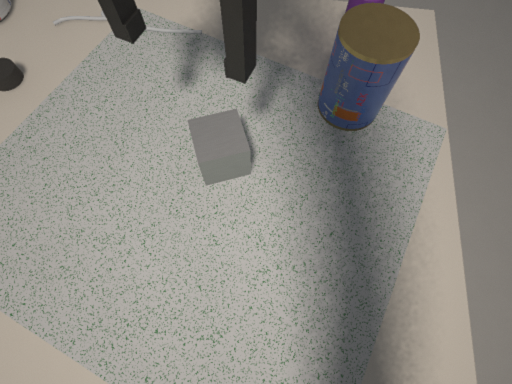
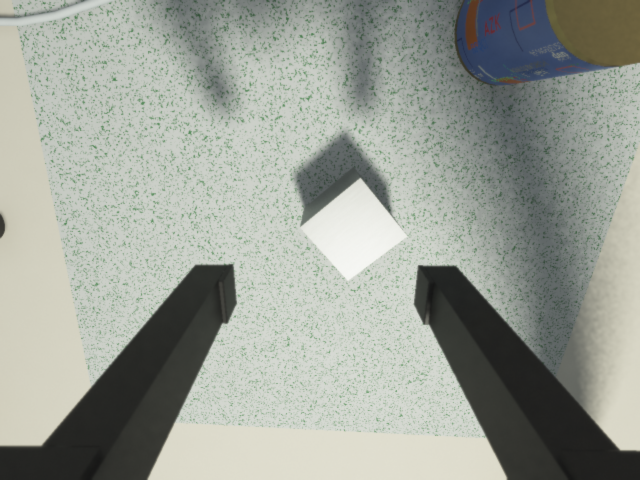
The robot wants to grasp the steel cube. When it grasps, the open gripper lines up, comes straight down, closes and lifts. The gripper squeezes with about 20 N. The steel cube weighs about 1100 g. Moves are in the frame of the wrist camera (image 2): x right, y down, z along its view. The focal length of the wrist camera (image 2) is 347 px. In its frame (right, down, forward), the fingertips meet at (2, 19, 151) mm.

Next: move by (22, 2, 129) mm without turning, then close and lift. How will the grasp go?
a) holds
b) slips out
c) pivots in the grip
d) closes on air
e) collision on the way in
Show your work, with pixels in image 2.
Open fingertips: (301, 265) and (398, 266)
Their height above the table: 22 mm
Way in: clear.
The fingers overlap it by 31 mm from their tips.
They meet a corner or a slope.
That's too steep for friction to hold.
Answer: b

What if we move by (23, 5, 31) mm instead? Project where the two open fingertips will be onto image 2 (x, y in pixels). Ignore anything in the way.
(293, 286) and (442, 286)

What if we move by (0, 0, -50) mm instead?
(194, 305) and (462, 306)

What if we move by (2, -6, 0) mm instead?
(240, 270) and (420, 271)

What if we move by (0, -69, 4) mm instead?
(237, 128) and (412, 128)

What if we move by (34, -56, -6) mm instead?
(313, 152) and (500, 153)

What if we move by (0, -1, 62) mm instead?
(260, 269) and (387, 269)

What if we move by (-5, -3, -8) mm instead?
(218, 279) and (408, 280)

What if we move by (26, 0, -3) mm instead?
(293, 284) and (477, 285)
